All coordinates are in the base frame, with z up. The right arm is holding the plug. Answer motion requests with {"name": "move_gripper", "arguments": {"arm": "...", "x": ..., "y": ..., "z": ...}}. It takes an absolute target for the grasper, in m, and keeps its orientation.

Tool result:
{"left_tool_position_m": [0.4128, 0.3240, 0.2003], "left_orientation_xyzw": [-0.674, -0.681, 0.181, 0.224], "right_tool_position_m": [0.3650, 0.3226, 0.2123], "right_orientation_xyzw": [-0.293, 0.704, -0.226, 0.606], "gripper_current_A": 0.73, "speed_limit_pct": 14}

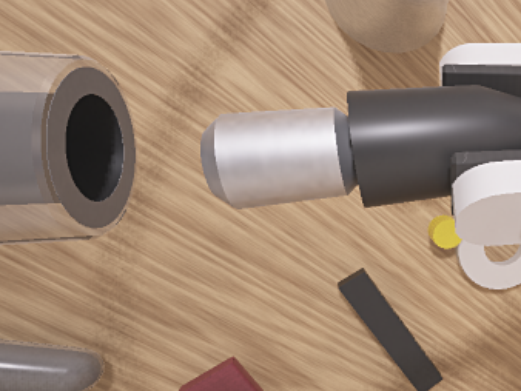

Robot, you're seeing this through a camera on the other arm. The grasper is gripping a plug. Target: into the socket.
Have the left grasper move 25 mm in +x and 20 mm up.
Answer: {"name": "move_gripper", "arguments": {"arm": "left", "x": 0.4378, "y": 0.3240, "z": 0.2203}}
